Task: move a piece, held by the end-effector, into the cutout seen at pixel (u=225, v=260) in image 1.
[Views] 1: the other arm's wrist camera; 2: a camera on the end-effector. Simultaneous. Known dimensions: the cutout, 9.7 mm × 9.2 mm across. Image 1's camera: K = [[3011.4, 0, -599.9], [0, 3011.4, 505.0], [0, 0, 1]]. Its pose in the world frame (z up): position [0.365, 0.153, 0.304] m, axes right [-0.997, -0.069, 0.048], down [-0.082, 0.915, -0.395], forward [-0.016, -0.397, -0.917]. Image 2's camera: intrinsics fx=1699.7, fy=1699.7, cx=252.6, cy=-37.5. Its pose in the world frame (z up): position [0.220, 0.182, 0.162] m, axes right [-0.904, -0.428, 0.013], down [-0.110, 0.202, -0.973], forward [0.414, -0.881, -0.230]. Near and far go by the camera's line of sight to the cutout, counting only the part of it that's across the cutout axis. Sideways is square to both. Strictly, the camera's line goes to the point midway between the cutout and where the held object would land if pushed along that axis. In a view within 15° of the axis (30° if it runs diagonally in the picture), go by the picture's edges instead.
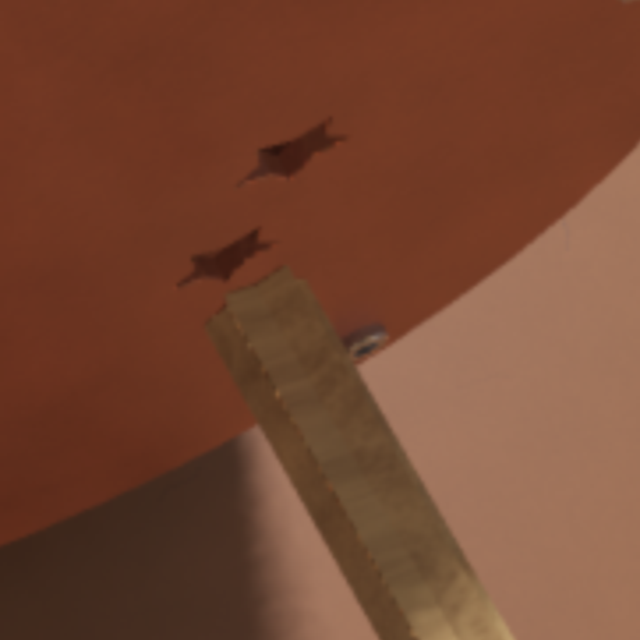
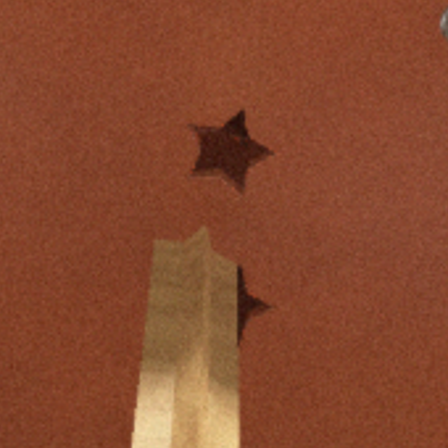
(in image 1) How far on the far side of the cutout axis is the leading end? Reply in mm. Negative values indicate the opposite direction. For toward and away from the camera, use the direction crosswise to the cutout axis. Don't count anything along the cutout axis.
-8
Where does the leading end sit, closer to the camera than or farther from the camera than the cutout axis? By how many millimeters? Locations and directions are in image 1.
8 mm closer
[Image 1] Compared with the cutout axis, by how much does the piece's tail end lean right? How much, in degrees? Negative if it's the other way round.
2
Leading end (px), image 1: [252, 293]
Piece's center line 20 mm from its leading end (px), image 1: [374, 506]
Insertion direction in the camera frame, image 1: [-0.34, -0.87, 0.36]
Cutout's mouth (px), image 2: [225, 306]
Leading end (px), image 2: [191, 262]
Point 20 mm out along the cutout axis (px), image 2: [217, 395]
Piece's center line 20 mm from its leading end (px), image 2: [187, 350]
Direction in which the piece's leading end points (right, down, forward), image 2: [-0.01, -0.23, 0.97]
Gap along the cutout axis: 6 mm
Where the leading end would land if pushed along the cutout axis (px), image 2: [195, 238]
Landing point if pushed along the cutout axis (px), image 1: [217, 226]
